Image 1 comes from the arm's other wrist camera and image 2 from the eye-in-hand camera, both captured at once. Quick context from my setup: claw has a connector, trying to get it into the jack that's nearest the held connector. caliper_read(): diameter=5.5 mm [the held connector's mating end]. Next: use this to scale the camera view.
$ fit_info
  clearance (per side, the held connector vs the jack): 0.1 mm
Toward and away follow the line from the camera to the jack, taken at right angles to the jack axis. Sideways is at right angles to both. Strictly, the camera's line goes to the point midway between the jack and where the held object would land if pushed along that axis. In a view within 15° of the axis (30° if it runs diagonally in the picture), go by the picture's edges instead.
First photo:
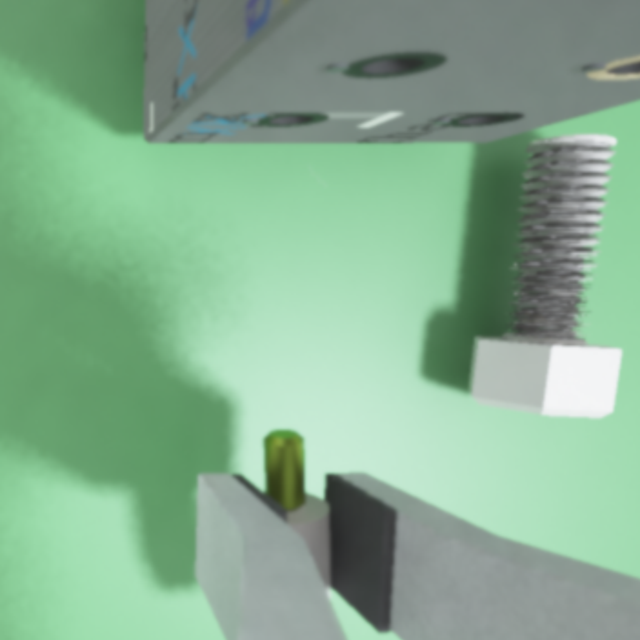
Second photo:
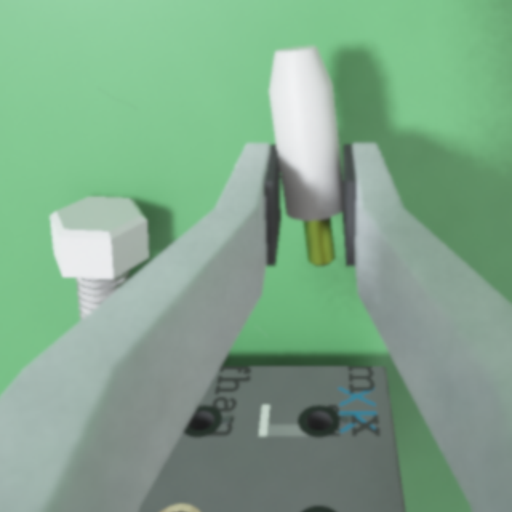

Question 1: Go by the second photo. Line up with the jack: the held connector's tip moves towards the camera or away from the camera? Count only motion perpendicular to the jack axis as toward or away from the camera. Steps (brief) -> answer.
The second photo: tip at (322, 262), jack at (319, 420)
The first photo: tip at (283, 433), jack at (291, 119)
Let g be the gap along the axis, d the offset away from the second photo's camera, and s the offset to the right in the second photo
s ≈ 0.6 mm
In the second photo it looks 28.5 mm out along the axis: 0.72 g + 0.7 d = 28.5
In the first photo it looks 41.5 mm out along the axis: 0.98 g + 0.17 d - 0.07 s = 41.5
Solving: g = 43.0 mm, d = -3.5 mm
Answer: Away

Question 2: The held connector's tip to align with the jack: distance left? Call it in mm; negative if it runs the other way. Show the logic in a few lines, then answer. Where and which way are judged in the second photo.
Tip at (322, 262), jack at (319, 420)
Gap along the axis ≈ 42.9 mm
Pushed straight in, it lands at (321, 432)
Its miss has a component of 2.9 px right
Scale that way ≈ 4.52 px/mm
Offset = 2.9 / 4.52 = 0.6 mm
Answer: 0.6

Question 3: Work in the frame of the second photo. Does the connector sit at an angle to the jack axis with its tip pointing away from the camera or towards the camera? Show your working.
If it were straight, the connector would be seen about 59° from end-on
It's seen about 65° from end-on
Its back end leans 65 - 59 = 6° away from the camera, so its tip points towards the camera
Answer: Towards

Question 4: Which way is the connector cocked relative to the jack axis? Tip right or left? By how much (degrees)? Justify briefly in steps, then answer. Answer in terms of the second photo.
Tip at (322, 262)
30 mm back along its center line: (303, 112)
If it were straight, that would be at (322, 116)
The difference has a component of 18.7 px left
At about 5.52 px/mm, that's 18.7 / 5.52 = 3.4 mm
Its back end leans asin(3.4 / 30) = 7° that way, so its tip points right
Answer: Right, 7°
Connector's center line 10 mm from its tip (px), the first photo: (285, 499)
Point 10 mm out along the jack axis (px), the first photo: (288, 194)
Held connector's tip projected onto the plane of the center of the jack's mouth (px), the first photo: (296, 114)

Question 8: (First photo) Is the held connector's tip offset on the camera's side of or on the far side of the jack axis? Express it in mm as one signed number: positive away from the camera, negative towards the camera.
-3.3

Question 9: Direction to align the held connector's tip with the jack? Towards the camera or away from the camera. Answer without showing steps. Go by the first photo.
Away
